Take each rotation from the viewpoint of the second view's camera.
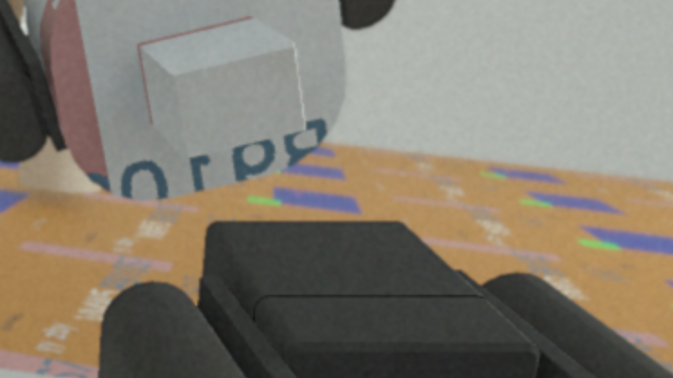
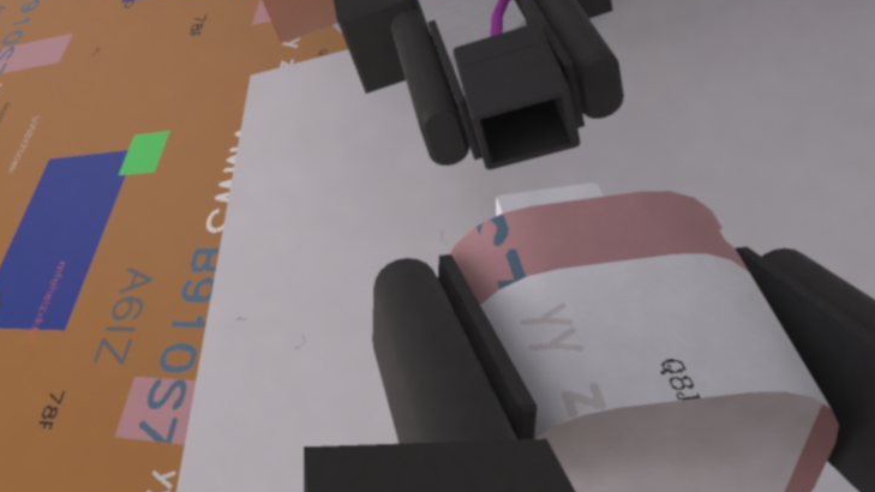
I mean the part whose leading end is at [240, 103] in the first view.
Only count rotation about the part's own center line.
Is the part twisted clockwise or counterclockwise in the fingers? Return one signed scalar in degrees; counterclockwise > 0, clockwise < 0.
+8
